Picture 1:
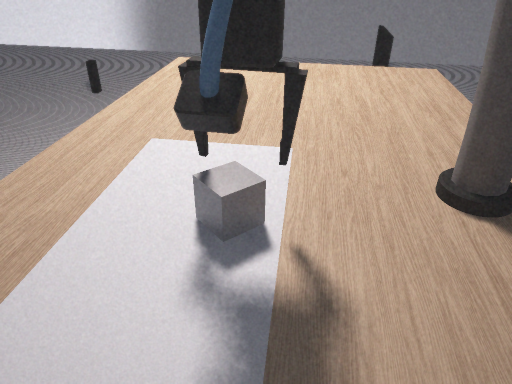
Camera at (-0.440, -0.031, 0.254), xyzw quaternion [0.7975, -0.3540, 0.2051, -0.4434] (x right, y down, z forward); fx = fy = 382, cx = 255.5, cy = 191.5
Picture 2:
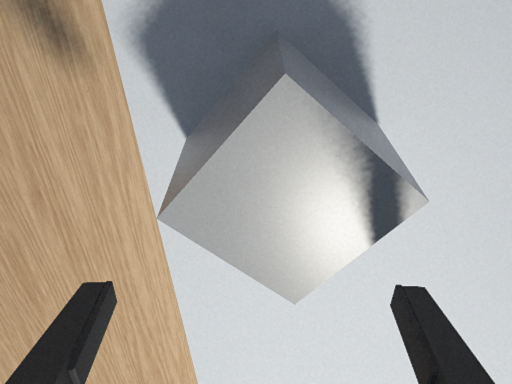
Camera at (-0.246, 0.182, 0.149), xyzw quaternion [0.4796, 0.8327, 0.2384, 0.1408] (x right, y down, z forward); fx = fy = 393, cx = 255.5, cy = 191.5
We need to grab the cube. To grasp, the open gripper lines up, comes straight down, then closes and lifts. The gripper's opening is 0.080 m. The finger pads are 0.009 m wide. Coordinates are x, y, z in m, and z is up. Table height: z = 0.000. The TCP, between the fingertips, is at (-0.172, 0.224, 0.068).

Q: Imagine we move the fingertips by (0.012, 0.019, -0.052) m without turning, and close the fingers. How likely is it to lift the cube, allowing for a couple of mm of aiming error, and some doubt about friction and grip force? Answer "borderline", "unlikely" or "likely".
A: unlikely

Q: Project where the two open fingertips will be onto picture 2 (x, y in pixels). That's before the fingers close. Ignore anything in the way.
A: (186, 233) and (373, 236)

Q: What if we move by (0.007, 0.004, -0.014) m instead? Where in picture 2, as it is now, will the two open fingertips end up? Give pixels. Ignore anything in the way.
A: (134, 276) and (377, 279)

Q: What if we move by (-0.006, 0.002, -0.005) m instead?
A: (133, 268) and (405, 272)

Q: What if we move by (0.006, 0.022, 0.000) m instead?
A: (176, 328) and (433, 331)

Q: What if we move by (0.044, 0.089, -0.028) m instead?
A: (287, 372) and (461, 374)
